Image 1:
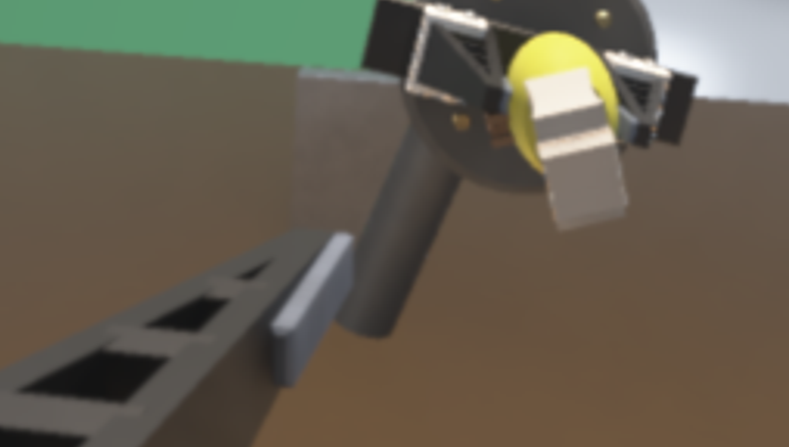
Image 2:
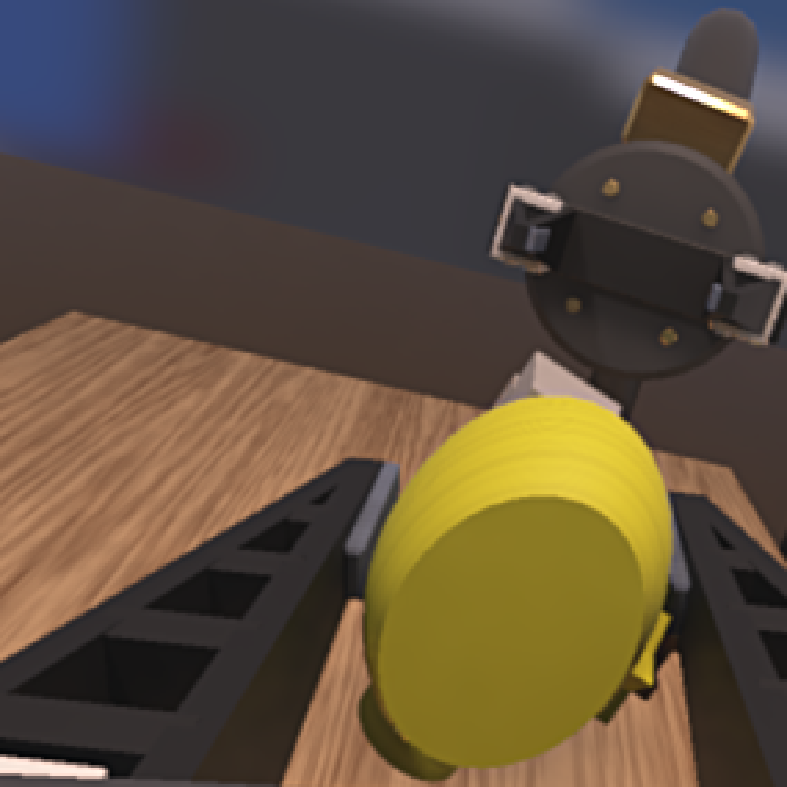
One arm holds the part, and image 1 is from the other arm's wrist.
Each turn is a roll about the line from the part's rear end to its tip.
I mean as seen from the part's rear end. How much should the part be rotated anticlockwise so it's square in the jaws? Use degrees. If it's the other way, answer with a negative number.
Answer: 28
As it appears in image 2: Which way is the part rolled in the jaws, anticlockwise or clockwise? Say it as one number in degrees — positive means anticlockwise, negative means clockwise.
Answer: -28
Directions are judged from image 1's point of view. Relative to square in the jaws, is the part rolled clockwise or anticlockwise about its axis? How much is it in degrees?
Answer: 28 deg anticlockwise
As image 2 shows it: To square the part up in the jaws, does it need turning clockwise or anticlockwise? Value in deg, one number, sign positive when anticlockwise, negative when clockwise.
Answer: 28
